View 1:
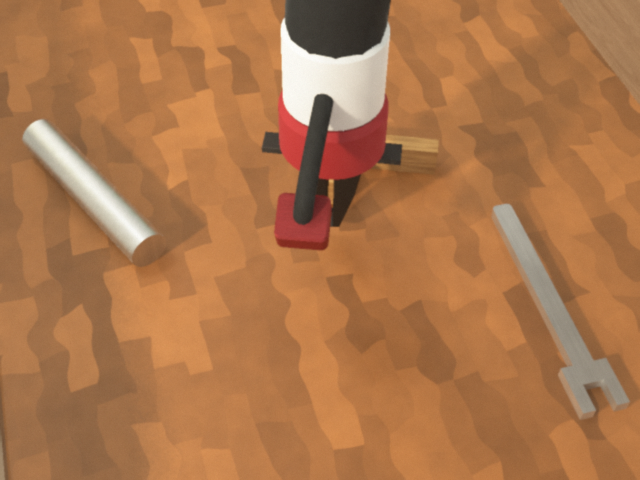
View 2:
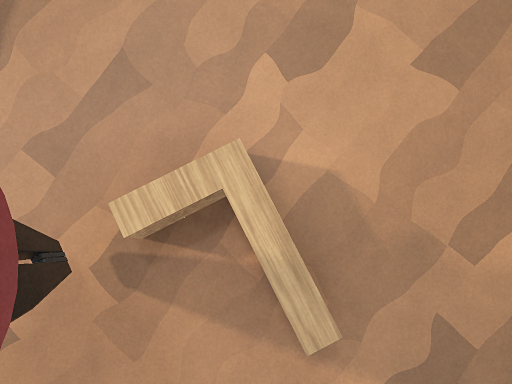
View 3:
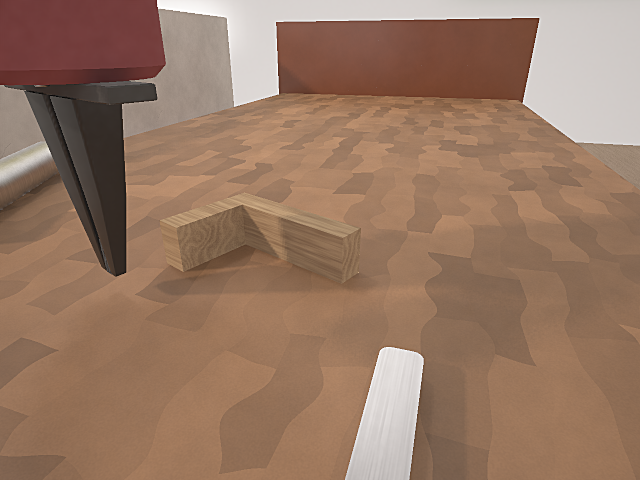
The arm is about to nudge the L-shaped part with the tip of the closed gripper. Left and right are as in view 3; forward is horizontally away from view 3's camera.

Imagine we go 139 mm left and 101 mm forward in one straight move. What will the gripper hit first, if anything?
The steel rod
